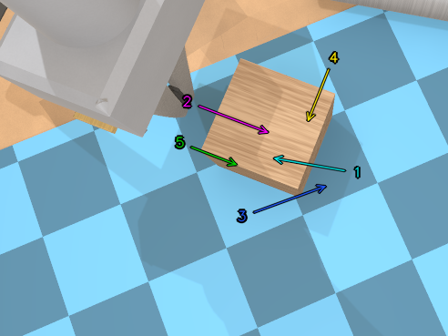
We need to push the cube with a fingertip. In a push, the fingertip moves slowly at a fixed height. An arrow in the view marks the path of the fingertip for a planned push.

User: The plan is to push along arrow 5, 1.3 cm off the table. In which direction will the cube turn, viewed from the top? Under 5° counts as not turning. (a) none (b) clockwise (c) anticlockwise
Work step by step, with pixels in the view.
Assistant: The push goes from [191, 147] to [235, 164].
In the view, it goes mostly right.
The center of mass is at [272, 132]. Projected to the push's height, it's at [274, 137].
The push's line passes below the center of mass.
Pushing right, below the center of mass, turns it counterclockwise.
Answer: c
